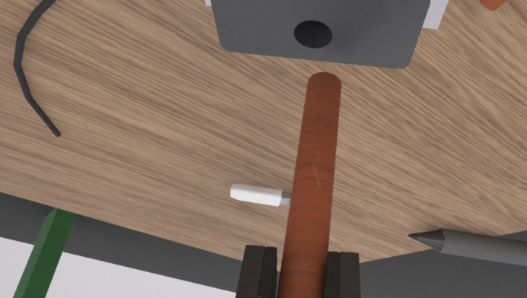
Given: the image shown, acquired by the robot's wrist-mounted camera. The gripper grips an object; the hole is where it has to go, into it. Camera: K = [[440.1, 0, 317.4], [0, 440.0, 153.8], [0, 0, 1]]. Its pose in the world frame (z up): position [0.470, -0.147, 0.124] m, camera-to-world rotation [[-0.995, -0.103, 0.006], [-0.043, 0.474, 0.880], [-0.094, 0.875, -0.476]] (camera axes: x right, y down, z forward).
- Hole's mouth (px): (313, 34)
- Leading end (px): (324, 84)
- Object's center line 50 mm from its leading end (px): (304, 258)
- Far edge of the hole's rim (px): (311, 48)
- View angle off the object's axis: 45 deg
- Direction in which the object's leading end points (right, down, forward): [0.09, -0.81, 0.58]

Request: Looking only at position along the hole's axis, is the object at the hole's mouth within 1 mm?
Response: No
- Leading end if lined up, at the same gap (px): (308, 72)

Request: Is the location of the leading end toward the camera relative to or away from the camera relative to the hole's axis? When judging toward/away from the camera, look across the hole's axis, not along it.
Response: Away

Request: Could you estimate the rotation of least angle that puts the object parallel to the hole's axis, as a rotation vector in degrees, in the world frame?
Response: [-7, 0, 0]

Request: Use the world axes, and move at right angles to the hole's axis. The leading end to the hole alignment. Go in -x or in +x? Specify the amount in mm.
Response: +x, 4.6 mm

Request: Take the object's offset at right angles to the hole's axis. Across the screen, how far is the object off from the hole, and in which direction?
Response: 4.7 mm to the right

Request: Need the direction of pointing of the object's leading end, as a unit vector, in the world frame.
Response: [0.00, 0.13, -0.99]

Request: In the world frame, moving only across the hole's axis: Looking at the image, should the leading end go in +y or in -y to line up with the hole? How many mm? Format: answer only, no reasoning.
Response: -y, 4.4 mm

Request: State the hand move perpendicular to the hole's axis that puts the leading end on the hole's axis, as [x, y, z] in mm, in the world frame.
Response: [4.6, -4.4, 0.0]

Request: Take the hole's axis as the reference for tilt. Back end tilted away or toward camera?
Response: toward

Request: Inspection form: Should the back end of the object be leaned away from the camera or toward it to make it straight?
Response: The back end should be leaned 7° away from the camera.
